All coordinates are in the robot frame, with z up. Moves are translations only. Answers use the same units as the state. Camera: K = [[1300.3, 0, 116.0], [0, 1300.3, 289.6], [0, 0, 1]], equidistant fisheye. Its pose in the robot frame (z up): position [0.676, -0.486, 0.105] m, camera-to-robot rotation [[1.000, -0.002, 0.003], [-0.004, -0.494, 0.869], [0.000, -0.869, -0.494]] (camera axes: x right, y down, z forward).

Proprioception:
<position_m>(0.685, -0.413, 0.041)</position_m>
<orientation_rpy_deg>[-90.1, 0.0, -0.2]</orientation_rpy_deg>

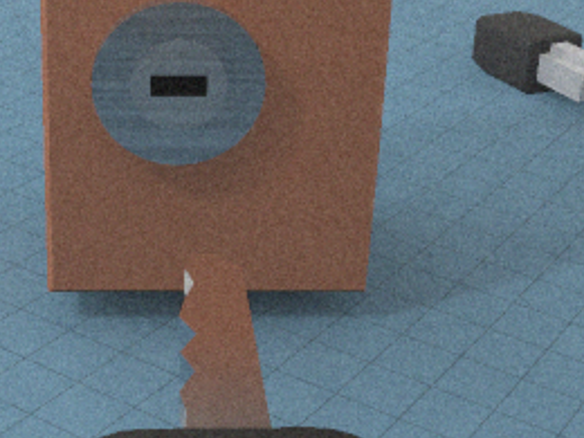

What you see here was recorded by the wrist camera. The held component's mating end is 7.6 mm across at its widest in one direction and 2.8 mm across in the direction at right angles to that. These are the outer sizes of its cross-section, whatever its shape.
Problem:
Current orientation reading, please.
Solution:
[-90.1, 0.0, -0.2]

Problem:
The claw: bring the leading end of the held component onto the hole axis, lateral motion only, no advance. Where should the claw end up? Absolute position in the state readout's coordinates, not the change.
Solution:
(0.685, -0.413, 0.041)

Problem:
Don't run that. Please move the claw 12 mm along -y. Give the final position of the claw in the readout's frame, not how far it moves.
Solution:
(0.685, -0.425, 0.041)
